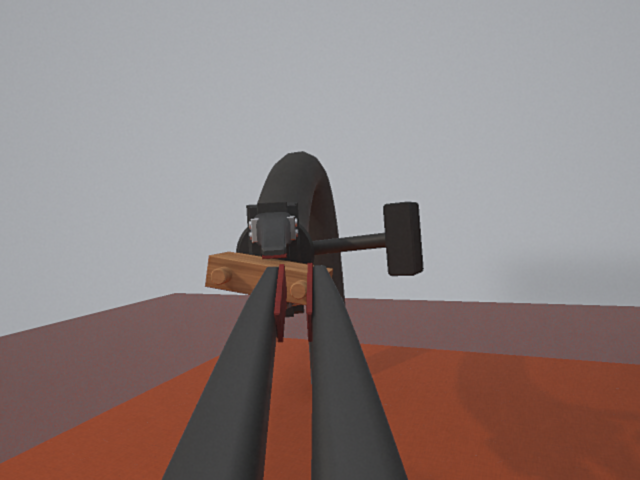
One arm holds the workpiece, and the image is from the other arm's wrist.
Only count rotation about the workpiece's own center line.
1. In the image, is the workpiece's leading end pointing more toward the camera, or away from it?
Toward
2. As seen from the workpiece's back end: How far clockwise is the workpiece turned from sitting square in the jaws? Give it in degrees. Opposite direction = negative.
-11.7
